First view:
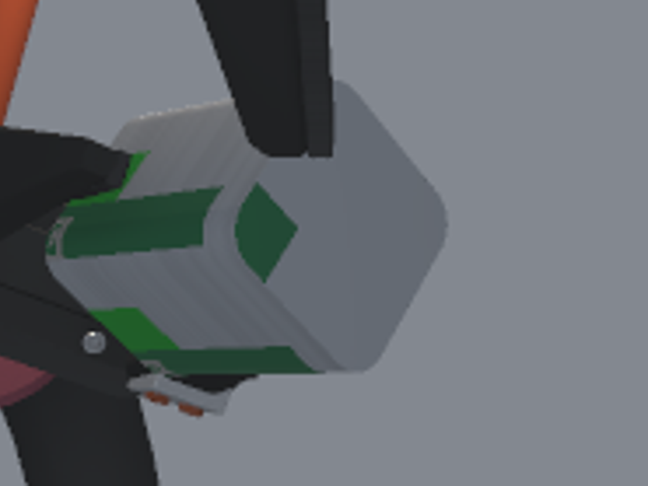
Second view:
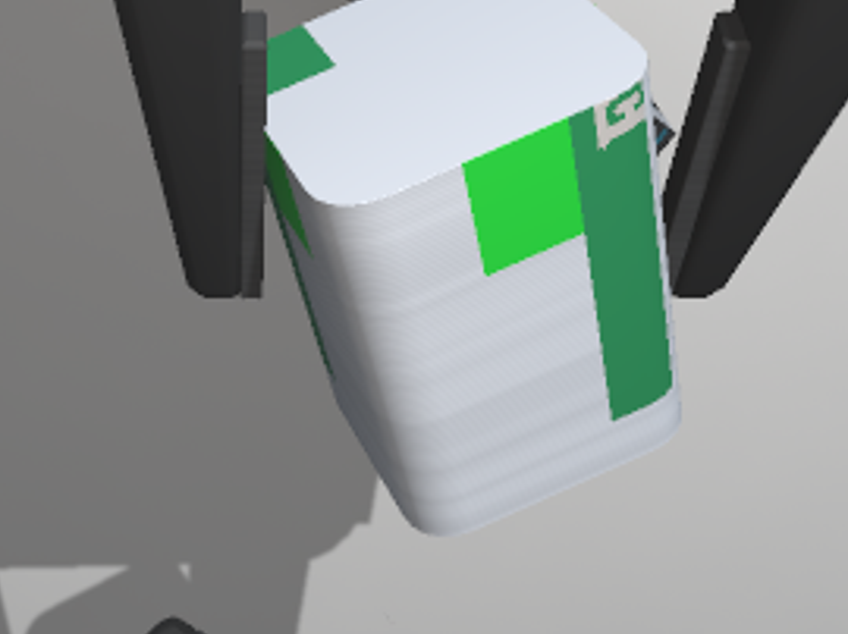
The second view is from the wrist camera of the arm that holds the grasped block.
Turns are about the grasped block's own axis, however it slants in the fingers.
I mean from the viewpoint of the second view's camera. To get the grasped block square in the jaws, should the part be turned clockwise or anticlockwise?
Clockwise

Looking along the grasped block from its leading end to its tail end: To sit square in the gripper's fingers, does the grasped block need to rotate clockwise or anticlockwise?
Anticlockwise

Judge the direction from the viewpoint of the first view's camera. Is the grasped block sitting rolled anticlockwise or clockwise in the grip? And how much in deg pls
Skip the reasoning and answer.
18° clockwise

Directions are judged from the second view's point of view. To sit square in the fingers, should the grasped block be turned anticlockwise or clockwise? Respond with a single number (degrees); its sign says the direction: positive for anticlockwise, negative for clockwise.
-18
